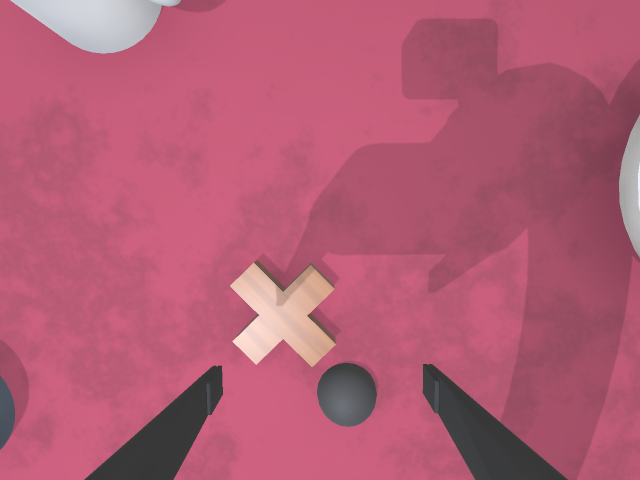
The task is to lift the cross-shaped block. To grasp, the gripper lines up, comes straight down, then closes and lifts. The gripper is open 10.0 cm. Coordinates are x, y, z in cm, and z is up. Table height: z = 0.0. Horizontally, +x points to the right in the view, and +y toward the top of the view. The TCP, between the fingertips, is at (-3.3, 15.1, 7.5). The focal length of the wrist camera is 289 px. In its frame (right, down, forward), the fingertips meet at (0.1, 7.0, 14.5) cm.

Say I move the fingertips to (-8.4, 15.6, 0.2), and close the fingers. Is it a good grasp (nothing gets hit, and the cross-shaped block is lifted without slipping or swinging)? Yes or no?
No

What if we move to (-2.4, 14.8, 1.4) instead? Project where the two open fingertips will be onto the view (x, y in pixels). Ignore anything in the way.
(264, 336) and (404, 335)

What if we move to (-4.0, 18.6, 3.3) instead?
(232, 290) and (389, 289)

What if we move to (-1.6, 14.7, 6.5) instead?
(261, 376) and (447, 375)

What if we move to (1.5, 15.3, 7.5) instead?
(318, 375) and (518, 374)

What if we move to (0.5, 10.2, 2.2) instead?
(304, 405) and (448, 404)

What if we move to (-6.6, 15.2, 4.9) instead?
(182, 353) and (351, 352)

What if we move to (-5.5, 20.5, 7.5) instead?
(177, 272) and (381, 270)
